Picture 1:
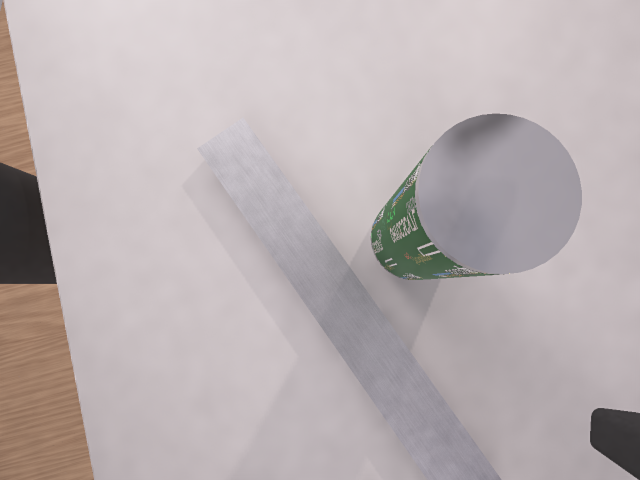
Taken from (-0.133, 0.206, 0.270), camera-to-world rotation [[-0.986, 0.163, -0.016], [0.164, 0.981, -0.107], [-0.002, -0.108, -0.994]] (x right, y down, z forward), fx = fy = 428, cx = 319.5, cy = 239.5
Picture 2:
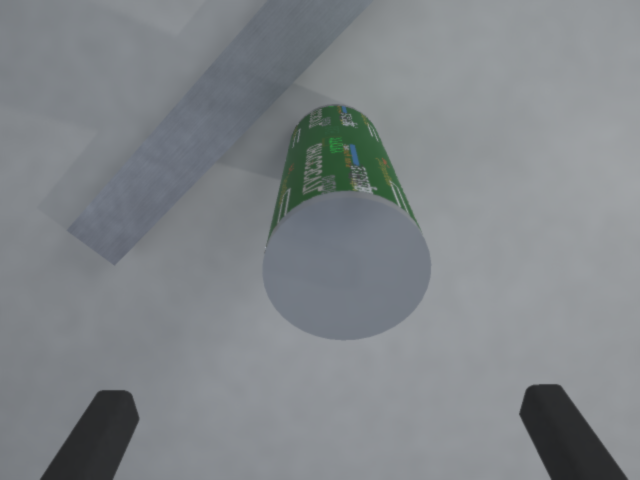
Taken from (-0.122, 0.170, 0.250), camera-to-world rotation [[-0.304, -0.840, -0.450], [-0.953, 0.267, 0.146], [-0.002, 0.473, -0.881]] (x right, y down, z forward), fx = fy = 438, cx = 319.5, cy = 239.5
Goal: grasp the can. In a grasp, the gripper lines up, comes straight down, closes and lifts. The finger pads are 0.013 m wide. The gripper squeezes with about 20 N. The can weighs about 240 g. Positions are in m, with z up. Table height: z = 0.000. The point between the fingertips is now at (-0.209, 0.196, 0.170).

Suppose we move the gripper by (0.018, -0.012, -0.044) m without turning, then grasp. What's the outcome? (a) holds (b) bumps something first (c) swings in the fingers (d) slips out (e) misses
a

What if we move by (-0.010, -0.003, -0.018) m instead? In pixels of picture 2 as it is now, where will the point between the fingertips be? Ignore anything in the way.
(348, 376)

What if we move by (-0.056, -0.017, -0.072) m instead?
(397, 352)

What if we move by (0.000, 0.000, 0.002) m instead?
(328, 411)

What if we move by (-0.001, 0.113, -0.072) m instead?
(82, 329)

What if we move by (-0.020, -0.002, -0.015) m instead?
(352, 407)

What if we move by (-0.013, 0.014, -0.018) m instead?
(296, 397)

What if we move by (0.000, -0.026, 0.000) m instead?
(428, 382)
